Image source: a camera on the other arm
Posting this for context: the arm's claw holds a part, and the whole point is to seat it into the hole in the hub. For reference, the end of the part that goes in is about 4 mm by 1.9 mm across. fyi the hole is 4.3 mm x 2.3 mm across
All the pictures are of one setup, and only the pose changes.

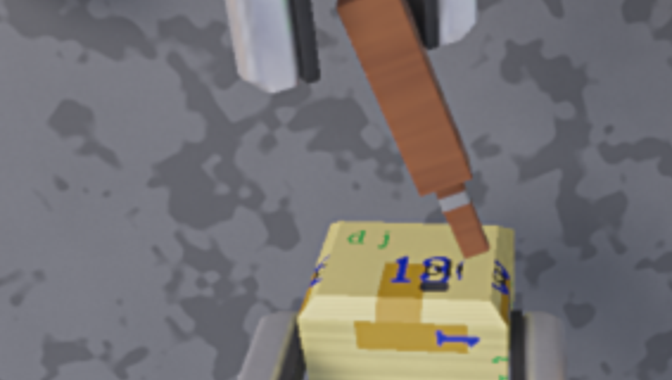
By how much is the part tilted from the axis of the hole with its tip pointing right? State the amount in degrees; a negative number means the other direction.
18
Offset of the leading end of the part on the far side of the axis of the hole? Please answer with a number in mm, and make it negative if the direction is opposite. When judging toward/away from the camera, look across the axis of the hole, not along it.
-3.0
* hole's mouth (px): [434, 286]
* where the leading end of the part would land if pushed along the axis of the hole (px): [478, 298]
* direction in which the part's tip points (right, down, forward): [0.32, 0.80, 0.51]
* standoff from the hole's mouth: 8.4 mm

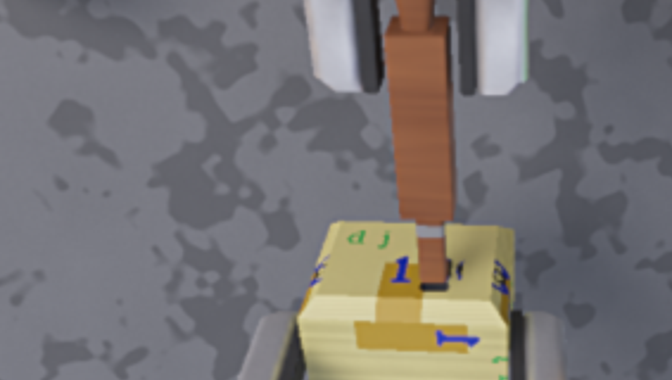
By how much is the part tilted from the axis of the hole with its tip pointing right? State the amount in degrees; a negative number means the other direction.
0
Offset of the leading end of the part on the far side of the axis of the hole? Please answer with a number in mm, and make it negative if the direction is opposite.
0.0
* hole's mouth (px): [434, 286]
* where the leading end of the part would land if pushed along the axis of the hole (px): [434, 286]
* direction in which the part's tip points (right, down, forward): [0.01, 0.82, 0.58]
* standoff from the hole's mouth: 1.5 mm

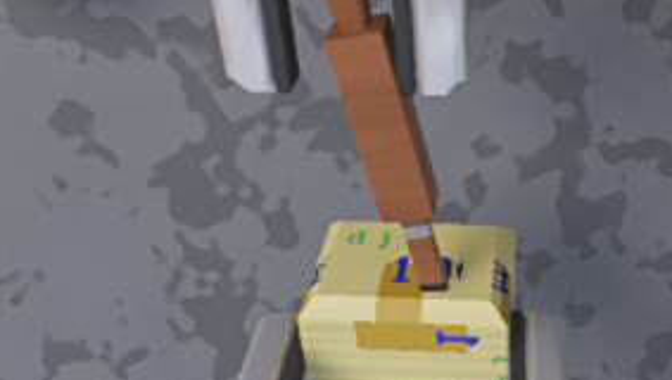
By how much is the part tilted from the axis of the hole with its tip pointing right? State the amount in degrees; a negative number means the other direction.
10
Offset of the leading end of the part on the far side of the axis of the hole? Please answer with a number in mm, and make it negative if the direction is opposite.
-1.1
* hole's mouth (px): [434, 286]
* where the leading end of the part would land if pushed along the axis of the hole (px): [433, 292]
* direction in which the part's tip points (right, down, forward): [0.20, 0.82, 0.54]
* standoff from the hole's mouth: 2.2 mm

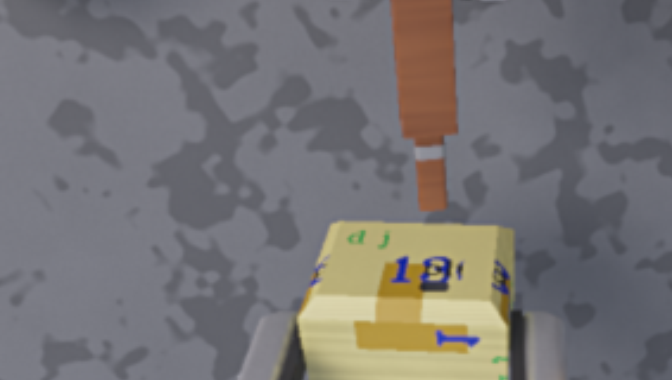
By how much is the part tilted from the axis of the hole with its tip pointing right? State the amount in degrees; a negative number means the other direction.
0
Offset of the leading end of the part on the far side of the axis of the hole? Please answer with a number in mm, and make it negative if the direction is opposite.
3.2
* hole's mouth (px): [434, 286]
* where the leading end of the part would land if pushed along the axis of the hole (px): [437, 272]
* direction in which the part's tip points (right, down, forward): [0.02, 0.85, 0.52]
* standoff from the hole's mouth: 11.7 mm

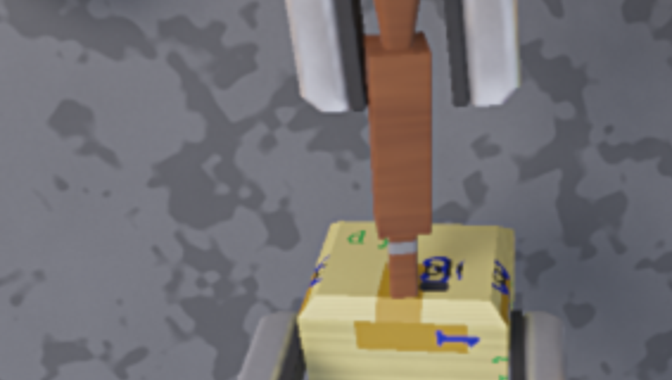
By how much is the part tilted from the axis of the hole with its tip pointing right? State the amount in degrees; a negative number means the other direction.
-3
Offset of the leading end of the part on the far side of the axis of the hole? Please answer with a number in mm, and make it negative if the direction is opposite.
-1.4
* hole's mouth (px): [434, 286]
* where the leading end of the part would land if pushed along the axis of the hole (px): [404, 295]
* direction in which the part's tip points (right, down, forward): [-0.03, 0.81, 0.58]
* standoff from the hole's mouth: 0.2 mm

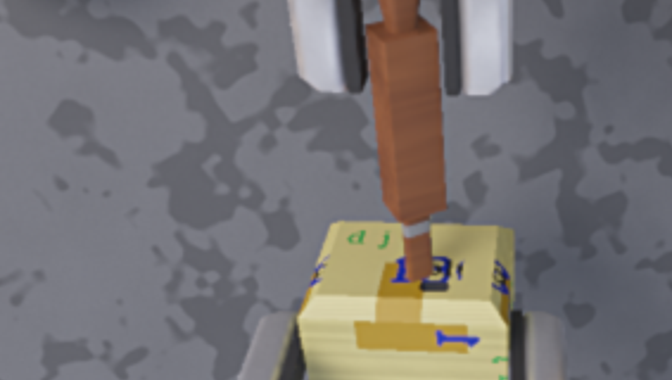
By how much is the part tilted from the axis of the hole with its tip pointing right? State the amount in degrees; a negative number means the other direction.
0
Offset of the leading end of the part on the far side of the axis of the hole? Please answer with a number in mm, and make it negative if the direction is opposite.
2.2
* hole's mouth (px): [434, 286]
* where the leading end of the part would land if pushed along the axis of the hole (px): [420, 277]
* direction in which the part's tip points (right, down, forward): [0.01, 0.82, 0.58]
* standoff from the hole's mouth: 0.5 mm
